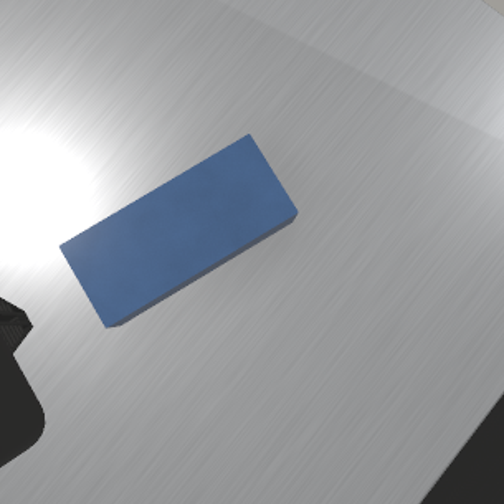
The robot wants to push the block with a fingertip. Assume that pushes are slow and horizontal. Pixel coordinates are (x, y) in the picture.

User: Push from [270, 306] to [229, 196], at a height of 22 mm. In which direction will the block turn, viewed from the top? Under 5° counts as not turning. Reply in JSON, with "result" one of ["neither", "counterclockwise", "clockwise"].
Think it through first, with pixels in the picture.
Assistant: In the picture, it goes mostly up.
The center of mass is at [182, 233].
The push's line passes right of the center of mass.
Pushing up, right of the center of mass, turns it counterclockwise.
Answer: {"result": "counterclockwise"}
